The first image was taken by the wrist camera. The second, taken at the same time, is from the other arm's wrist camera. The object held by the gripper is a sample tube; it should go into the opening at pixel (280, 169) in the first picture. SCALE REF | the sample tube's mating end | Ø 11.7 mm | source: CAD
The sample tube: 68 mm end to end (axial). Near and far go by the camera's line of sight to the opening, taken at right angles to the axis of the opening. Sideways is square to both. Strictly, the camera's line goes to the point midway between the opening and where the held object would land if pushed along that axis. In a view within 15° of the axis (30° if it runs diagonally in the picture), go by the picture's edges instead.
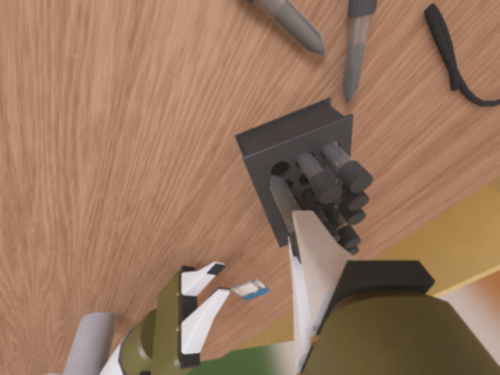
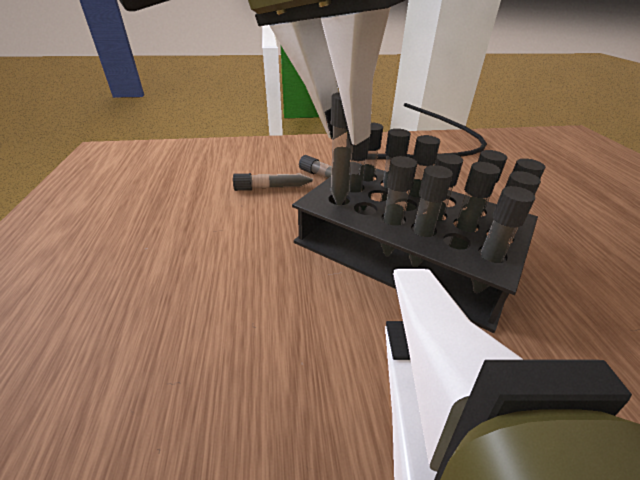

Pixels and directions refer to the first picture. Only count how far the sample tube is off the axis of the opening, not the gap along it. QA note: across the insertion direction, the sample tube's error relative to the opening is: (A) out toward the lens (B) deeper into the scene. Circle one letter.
B

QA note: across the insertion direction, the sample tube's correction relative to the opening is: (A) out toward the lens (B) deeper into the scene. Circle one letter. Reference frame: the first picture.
A

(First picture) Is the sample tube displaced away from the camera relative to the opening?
Yes

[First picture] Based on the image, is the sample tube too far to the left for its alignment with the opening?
Yes

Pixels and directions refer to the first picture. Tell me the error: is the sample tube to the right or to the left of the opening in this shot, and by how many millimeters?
To the left, 6.9 millimeters

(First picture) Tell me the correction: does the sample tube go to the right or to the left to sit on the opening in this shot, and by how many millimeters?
To the right, 6.9 millimeters
